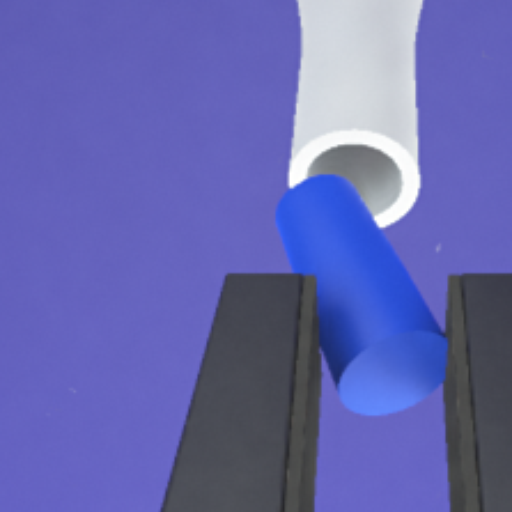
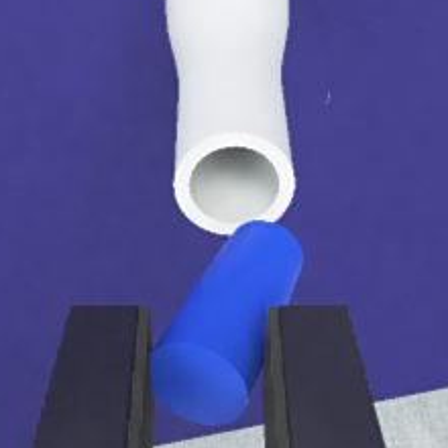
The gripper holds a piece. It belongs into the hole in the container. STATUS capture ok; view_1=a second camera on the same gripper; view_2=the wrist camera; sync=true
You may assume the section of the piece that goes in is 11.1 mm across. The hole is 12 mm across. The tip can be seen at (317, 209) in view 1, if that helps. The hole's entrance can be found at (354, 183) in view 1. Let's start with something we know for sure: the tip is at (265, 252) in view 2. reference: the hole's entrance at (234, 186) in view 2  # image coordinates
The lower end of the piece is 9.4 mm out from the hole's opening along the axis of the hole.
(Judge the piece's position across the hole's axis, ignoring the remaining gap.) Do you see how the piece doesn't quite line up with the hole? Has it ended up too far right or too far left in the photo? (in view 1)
It's ended up too far left.
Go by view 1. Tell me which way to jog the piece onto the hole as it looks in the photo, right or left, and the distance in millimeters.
Right, 4 millimeters
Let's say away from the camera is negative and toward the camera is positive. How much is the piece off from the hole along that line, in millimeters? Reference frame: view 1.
+4 mm
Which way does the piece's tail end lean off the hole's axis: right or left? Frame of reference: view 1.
Right
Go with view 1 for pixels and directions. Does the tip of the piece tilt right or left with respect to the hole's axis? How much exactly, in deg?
Left, 20.0°
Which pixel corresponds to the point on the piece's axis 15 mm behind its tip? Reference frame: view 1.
(361, 300)
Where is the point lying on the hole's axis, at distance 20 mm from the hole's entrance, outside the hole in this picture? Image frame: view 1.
(350, 302)
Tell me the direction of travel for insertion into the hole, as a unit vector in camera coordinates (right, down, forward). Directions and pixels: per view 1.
[0.00, -0.71, 0.70]
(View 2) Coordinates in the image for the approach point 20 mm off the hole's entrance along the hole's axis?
(238, 280)
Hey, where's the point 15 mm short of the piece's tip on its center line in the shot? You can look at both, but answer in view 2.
(227, 325)
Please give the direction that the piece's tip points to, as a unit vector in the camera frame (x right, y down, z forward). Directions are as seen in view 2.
[0.34, -0.61, 0.72]
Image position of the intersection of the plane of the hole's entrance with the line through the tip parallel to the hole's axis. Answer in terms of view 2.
(262, 210)
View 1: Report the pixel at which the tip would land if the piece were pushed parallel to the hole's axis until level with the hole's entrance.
(320, 157)
